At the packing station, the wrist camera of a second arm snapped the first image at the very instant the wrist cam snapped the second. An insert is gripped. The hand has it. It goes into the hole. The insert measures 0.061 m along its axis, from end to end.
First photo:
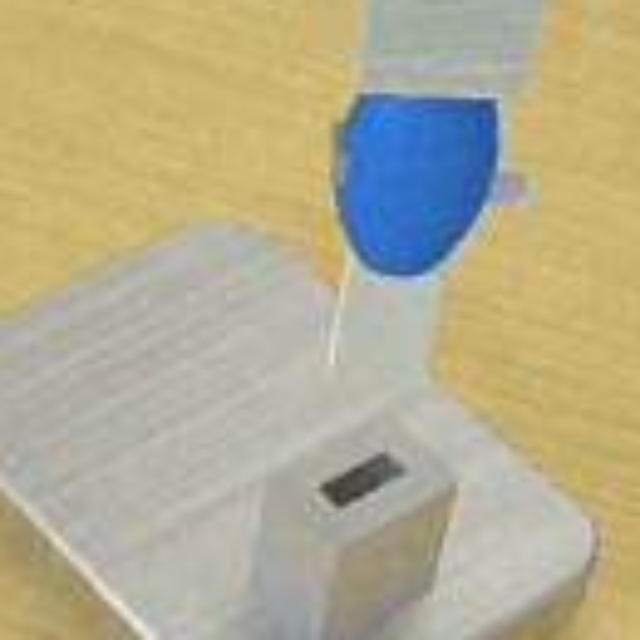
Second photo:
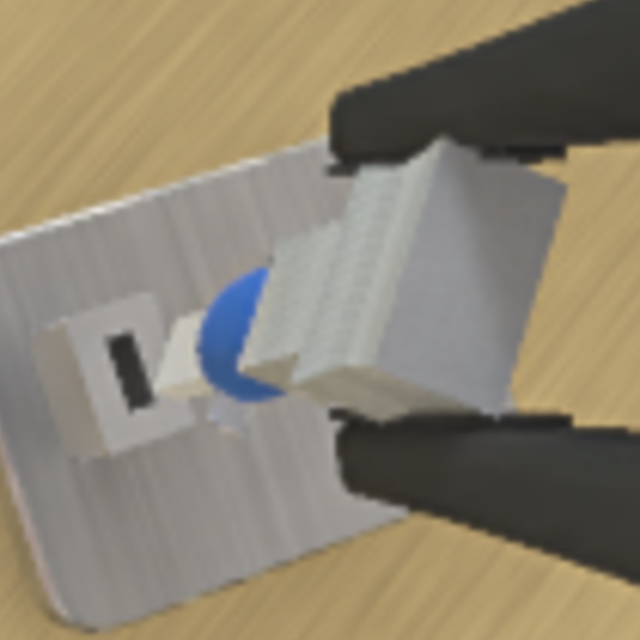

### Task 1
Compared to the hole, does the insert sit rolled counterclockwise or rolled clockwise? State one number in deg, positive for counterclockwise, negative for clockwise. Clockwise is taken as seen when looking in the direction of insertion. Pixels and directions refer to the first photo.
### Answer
-39
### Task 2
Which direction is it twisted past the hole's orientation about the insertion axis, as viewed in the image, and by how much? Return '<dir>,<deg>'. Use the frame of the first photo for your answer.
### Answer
clockwise,39
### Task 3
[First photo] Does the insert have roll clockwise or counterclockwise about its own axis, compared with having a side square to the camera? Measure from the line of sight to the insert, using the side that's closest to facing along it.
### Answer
counterclockwise
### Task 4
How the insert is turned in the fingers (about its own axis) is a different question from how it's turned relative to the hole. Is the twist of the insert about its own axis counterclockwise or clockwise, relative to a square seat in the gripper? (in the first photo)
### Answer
clockwise
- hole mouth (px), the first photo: [362, 479]
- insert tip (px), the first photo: [372, 381]
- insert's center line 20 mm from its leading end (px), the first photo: [412, 176]
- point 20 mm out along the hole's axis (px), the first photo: [400, 293]
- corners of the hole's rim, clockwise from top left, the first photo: [316, 487], [384, 449], [408, 471], [339, 510]
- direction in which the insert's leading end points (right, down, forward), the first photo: [0.01, 0.62, 0.79]
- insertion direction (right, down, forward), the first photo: [0.01, 0.61, 0.79]
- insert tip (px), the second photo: [176, 359]
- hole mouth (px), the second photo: [130, 371]
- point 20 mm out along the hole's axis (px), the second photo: [201, 350]
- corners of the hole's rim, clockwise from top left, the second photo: [104, 339], [132, 330], [156, 403], [128, 413]
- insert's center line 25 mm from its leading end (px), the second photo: [278, 330]
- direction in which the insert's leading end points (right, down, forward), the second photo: [-0.38, 0.12, 0.92]
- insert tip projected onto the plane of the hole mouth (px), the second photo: [142, 370]
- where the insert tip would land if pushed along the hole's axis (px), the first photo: [355, 469]
